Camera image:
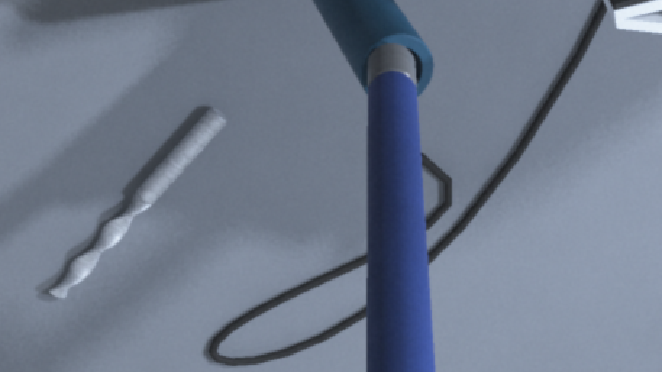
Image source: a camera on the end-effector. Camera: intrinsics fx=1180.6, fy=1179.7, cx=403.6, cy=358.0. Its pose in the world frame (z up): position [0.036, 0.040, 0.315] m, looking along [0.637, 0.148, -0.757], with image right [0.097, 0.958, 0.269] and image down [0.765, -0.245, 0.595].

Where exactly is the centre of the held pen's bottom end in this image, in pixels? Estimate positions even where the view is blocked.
[391, 63]
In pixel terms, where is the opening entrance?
[397, 71]
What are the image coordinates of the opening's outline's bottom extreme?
[397, 95]
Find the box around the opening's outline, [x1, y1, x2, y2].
[372, 46, 422, 95]
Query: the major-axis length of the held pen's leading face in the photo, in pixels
38 px
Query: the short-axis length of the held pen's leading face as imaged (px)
35 px
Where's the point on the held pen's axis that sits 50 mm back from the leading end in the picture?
[394, 180]
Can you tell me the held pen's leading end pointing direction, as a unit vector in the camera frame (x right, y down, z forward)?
[-0.02, -0.63, 0.77]
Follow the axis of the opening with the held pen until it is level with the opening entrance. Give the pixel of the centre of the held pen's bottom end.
[390, 61]
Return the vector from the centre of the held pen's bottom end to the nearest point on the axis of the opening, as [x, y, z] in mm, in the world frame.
[2.7, 1.4, 0.0]
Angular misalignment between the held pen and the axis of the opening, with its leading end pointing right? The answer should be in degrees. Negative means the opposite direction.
14
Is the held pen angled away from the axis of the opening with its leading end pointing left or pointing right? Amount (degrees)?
right, 14°
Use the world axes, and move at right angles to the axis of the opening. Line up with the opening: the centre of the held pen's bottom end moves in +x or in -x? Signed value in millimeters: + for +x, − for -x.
3
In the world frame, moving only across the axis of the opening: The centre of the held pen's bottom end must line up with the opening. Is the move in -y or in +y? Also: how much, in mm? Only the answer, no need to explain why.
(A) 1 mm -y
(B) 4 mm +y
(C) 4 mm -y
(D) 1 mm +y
D
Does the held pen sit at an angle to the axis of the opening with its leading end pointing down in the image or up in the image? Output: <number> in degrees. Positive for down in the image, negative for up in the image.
-1
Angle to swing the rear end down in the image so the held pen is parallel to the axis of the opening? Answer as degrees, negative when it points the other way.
-1
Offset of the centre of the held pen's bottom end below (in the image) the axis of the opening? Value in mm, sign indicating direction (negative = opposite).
-3
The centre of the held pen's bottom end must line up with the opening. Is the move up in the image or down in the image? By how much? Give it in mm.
down, 3 mm
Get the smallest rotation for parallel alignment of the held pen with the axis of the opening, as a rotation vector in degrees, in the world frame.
[-14, 0, 0]
